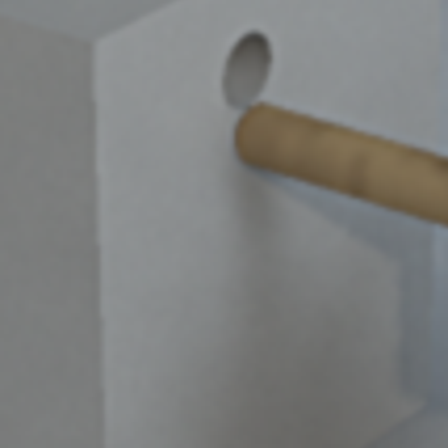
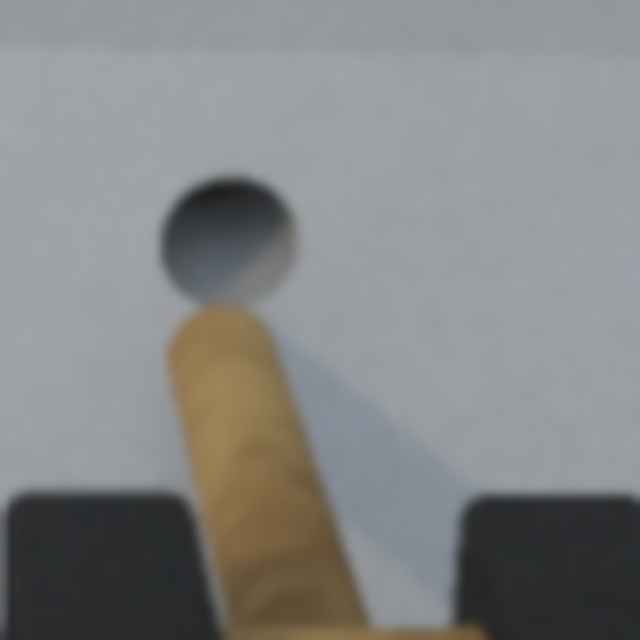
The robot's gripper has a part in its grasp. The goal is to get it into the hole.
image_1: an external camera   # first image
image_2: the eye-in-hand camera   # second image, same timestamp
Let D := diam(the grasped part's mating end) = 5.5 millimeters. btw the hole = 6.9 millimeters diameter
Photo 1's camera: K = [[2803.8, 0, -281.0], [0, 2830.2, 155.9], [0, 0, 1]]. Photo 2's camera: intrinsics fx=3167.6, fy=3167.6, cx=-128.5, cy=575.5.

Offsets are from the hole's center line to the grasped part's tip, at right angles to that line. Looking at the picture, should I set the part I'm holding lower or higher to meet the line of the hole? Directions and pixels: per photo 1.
higher
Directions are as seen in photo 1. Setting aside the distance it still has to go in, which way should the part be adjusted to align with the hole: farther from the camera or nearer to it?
Nearer
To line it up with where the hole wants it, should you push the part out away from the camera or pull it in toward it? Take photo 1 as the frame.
Pull in
